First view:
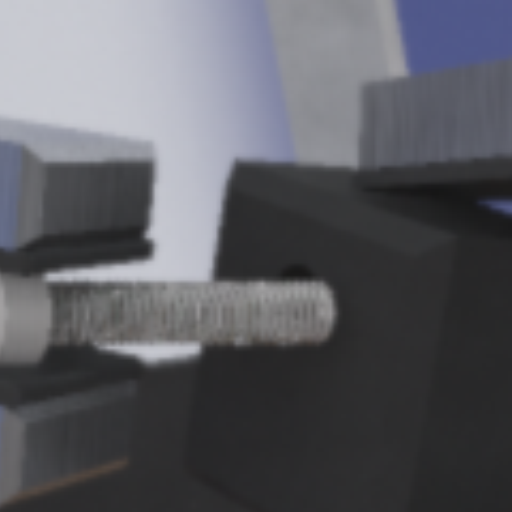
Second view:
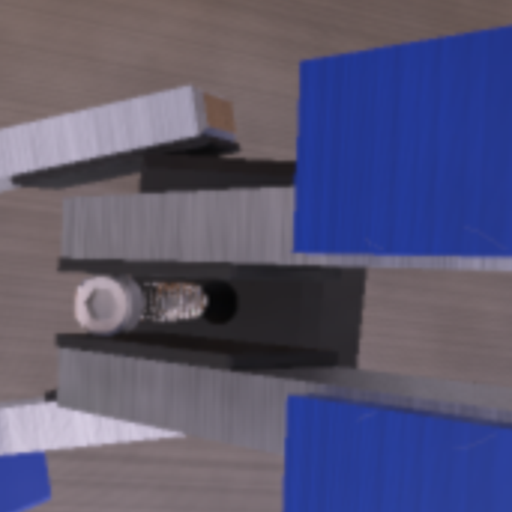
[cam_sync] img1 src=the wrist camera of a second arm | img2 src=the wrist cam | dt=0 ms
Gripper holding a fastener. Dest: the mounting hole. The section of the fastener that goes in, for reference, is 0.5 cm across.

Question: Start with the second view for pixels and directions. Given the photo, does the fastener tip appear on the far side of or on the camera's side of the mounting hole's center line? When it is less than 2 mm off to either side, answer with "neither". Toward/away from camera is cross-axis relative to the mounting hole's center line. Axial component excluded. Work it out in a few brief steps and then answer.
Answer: The second view: leading end at x=189, y=300, mounting hole at x=217, y=302
The first view: leading end at x=320, y=312, mounting hole at x=296, y=301
Let g be the gap along the axis, d the offset away from the second view's camera, and s the offset downward in the second view
s ≈ -0.5 mm
In the second view it looks 3.9 mm out along the axis: 0.44 g + 0.9 d = 3.9
In the first view it looks -2.0 mm out along the axis: 0.79 g - 0.62 d - 0.05 s = -2.0
Solving: g = 0.6 mm, d = 4.0 mm
=> far side
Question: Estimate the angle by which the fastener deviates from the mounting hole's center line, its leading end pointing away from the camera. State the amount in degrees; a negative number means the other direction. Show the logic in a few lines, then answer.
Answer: If it were straight, the fastener would be seen about 28° from end-on
It's seen about 21° from end-on
Its back end leans 28 - 21 = 7° towards the camera, so its leading end points away from the camera
=> +7
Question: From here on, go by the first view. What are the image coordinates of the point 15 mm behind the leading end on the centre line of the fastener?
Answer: x=156, y=312
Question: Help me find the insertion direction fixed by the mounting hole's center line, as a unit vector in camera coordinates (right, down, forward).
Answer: [0.72, -0.01, 0.69]
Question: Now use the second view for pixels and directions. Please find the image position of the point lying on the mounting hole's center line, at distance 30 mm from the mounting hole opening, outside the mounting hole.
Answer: x=107, y=310
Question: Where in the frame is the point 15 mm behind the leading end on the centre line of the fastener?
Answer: x=148, y=302
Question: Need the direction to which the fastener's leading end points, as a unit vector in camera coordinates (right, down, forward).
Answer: [0.42, -0.04, 0.91]
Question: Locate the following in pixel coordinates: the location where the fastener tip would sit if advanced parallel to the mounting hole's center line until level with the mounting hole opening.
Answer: x=192, y=300
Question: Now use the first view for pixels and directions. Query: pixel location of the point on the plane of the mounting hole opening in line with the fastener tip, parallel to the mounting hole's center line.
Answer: x=326, y=312
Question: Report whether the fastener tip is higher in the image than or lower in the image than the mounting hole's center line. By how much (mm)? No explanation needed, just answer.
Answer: 0.9 mm lower
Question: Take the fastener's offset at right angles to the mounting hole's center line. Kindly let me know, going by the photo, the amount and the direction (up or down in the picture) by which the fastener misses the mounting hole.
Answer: Down, 0.9 mm
